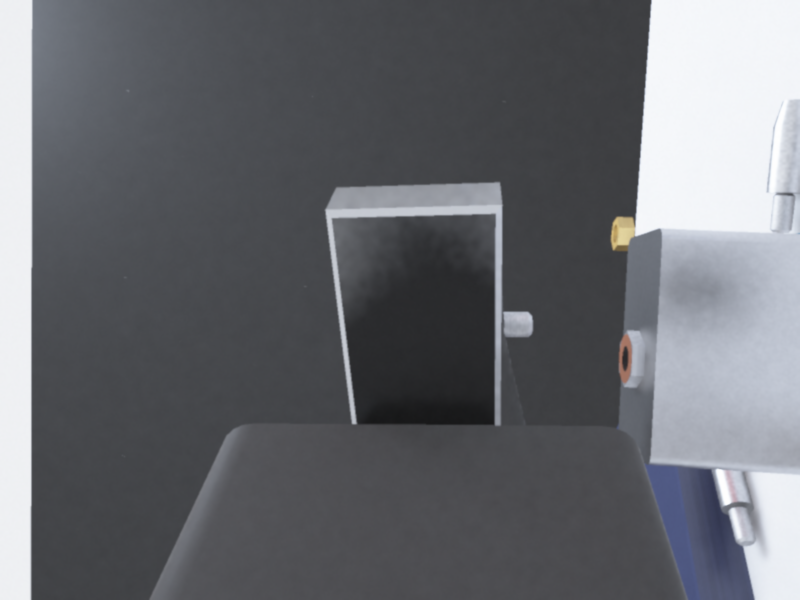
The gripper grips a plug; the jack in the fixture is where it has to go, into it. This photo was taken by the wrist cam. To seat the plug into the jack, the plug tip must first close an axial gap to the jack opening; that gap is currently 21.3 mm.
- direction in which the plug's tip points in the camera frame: [0.99, -0.01, -0.11]
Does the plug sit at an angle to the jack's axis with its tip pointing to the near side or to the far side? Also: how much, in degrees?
near side, 2.0 deg
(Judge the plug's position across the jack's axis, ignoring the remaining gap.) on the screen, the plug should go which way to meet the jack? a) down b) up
a
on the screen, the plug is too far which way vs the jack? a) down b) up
b
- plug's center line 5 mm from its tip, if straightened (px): (508, 323)
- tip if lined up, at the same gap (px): (528, 353)
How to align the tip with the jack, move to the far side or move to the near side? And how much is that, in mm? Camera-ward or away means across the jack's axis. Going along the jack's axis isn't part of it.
far side, 3 mm
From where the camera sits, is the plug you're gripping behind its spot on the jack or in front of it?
In front
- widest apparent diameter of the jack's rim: 26 px
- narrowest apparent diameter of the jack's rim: 7 px
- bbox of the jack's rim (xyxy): [622, 345, 628, 371]
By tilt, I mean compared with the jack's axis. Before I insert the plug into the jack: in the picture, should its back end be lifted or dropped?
Lifted
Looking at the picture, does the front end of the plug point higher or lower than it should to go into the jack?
higher
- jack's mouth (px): (625, 358)
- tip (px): (531, 324)
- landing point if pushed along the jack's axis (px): (630, 329)
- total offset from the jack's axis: 7 mm
